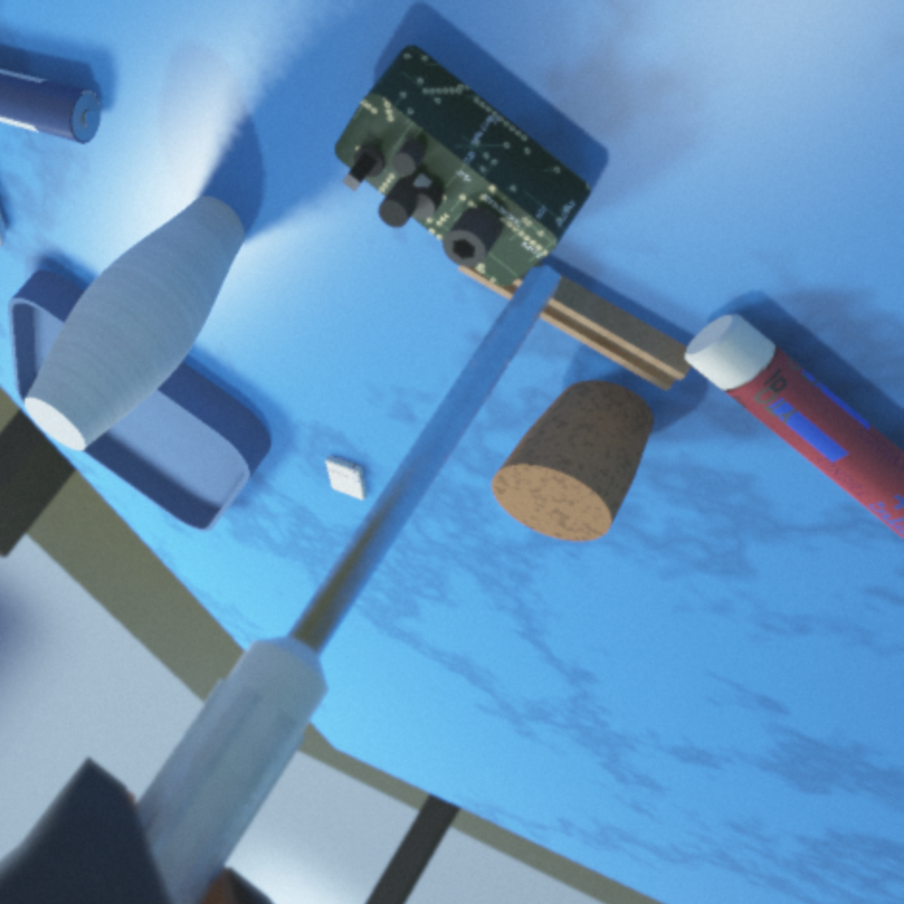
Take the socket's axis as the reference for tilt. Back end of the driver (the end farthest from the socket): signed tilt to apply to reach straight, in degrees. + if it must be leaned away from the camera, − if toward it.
1.7°
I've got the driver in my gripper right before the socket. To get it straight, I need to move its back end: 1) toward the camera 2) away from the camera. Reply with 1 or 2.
2
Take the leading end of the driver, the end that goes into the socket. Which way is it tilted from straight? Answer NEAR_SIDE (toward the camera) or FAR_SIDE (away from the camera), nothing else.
FAR_SIDE
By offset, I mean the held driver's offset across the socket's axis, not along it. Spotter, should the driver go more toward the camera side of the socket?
No
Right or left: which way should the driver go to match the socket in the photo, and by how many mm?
Left, 15.3 mm
